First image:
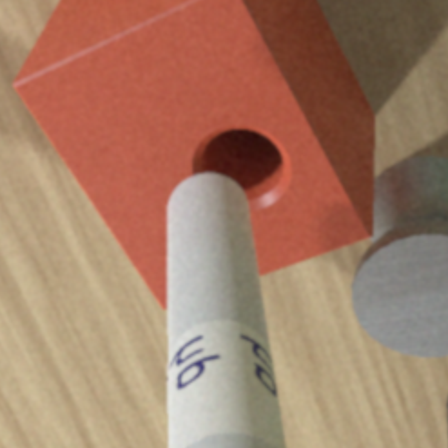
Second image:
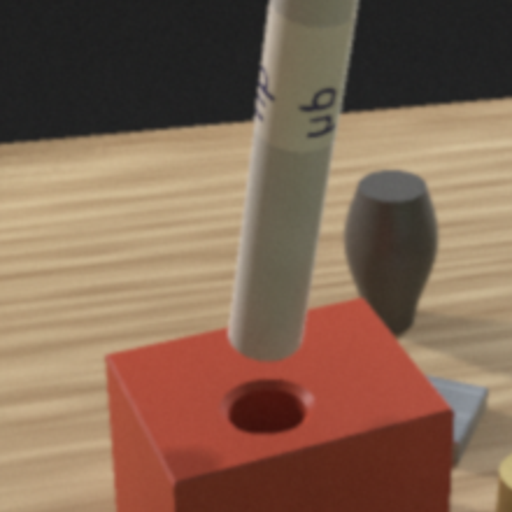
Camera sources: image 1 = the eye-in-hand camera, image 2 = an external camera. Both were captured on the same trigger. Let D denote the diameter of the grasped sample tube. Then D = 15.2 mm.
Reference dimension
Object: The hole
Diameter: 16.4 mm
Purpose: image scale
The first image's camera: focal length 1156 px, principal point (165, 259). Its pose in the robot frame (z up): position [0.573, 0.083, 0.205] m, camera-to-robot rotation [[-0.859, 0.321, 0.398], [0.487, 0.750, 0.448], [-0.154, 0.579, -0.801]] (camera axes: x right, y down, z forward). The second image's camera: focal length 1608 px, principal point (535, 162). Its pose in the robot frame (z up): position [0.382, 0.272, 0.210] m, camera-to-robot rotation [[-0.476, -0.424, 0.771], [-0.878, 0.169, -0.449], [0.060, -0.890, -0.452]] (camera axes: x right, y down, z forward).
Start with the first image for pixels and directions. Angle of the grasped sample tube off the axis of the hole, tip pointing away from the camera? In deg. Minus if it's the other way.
10
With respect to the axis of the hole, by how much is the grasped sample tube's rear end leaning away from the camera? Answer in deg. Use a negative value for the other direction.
-10
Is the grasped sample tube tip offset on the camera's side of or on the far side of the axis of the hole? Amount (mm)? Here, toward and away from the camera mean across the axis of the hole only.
Far side, 1.8 mm
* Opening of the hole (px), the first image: (241, 169)
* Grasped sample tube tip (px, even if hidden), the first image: (208, 208)
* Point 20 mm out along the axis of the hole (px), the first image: (230, 225)
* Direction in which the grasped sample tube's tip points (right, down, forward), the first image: [0.00, -0.46, 0.89]
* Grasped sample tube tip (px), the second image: (265, 338)
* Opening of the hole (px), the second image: (267, 405)
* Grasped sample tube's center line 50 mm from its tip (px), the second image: (293, 146)
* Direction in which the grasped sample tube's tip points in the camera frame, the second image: [-0.20, 0.79, 0.58]
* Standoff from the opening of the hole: 13.3 mm
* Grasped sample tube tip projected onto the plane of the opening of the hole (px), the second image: (266, 391)
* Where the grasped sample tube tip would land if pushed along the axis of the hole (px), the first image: (216, 171)
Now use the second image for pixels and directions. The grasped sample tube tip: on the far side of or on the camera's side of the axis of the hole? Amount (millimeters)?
Far side, 5.0 mm
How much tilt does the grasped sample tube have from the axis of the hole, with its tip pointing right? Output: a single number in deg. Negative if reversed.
-7
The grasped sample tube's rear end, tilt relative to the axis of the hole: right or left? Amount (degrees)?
Right, 7°
